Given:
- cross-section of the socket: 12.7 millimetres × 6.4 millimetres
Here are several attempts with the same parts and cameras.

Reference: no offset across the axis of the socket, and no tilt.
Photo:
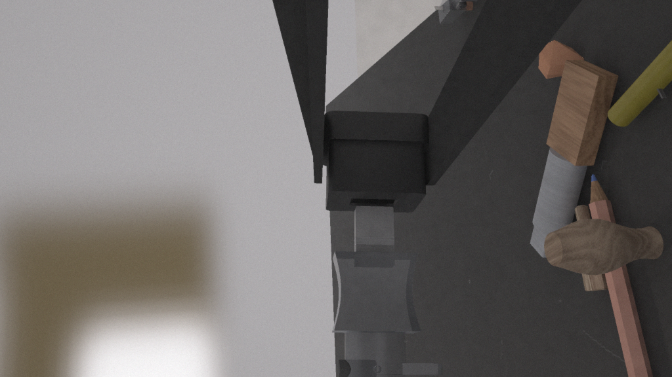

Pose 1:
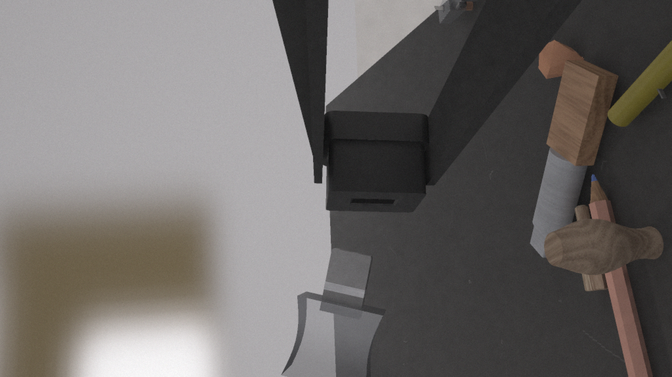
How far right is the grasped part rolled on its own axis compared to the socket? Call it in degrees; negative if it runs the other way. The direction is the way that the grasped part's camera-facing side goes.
-12

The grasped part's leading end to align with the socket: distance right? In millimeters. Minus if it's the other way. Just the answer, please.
6.0

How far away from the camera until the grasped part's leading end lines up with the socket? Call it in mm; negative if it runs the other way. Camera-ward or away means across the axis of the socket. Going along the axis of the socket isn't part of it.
7.8

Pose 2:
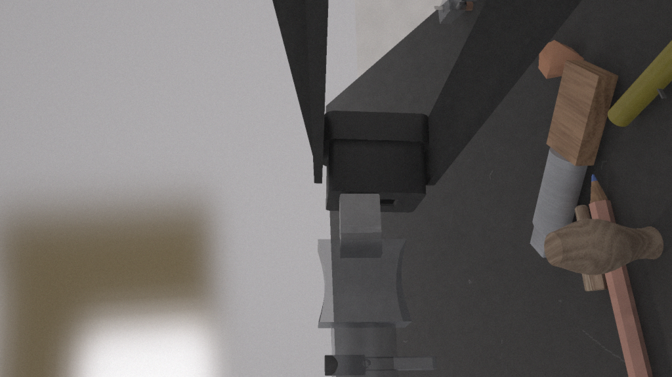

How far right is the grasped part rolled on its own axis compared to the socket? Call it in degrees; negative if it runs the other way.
-1

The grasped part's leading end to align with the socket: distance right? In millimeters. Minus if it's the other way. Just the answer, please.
4.2

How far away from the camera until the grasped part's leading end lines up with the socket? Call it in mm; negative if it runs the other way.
8.9

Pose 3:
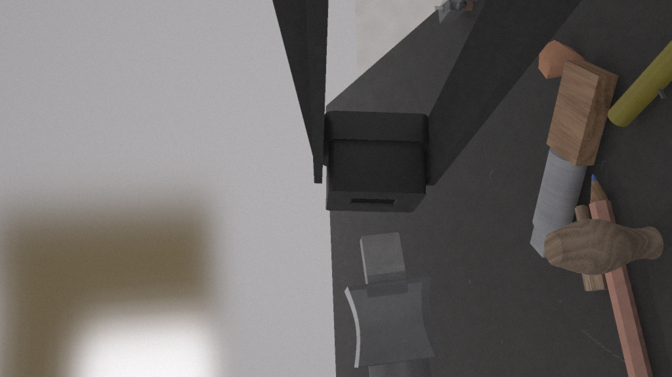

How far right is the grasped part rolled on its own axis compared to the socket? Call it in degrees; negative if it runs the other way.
0

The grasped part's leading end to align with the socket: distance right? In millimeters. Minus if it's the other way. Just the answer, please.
-1.5

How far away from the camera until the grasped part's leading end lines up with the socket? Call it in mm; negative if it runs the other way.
-0.7

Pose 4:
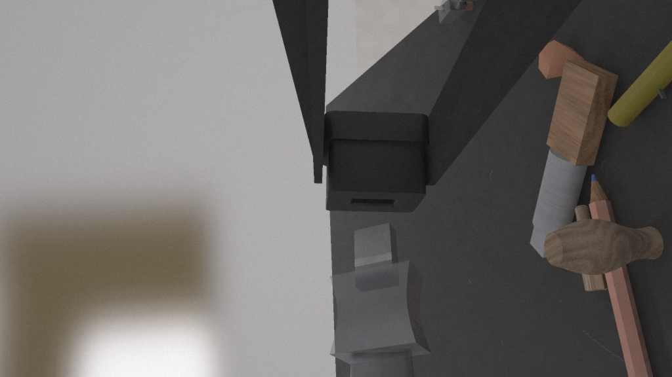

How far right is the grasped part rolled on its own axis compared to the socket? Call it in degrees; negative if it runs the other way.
-30

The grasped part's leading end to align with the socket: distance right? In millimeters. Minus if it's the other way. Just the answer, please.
-0.3

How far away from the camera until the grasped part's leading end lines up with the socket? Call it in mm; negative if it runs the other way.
1.8

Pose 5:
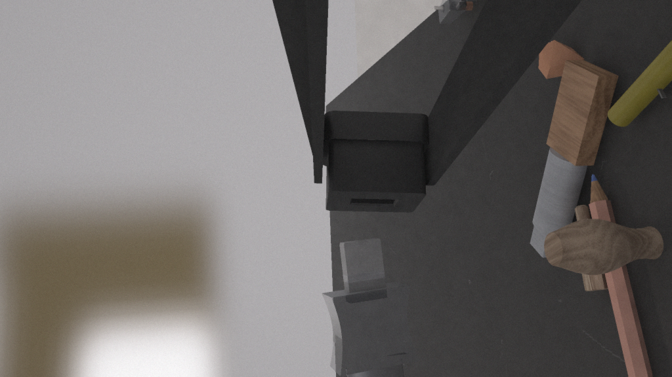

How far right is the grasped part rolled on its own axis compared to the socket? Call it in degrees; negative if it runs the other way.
11

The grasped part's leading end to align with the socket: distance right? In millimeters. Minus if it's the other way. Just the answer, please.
4.2

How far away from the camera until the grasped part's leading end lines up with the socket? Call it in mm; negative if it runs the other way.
0.5
